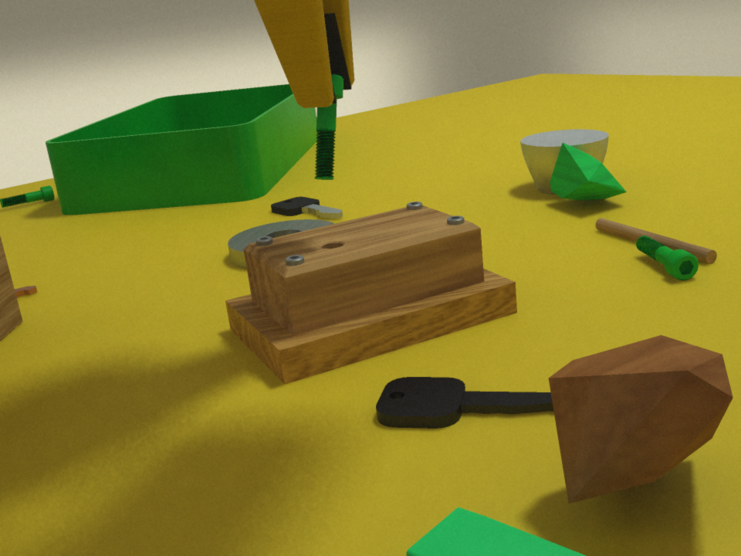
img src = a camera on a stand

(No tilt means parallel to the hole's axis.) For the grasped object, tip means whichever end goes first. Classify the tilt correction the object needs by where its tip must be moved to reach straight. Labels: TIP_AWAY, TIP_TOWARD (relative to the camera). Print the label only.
TIP_AWAY
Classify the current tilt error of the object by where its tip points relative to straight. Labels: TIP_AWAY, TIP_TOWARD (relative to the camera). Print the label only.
TIP_TOWARD
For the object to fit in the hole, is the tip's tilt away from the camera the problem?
No
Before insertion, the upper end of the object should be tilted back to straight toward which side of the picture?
Left
